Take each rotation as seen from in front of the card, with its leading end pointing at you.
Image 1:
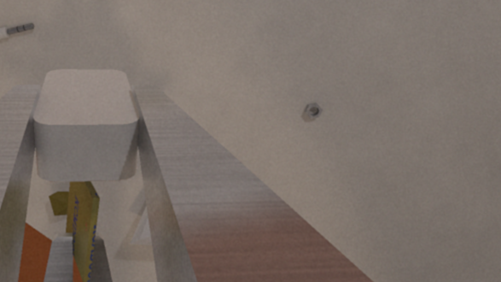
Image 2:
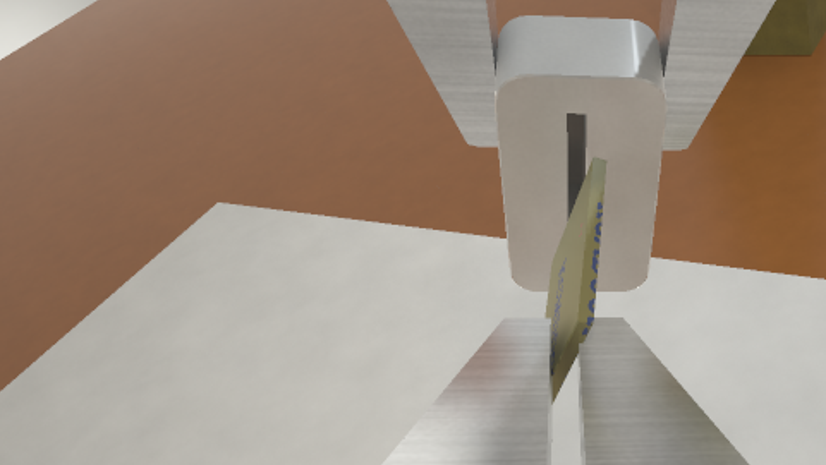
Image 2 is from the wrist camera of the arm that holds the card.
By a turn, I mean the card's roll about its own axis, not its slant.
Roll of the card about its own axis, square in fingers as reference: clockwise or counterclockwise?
counterclockwise
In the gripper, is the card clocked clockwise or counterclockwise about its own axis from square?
counterclockwise
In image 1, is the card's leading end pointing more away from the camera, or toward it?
toward
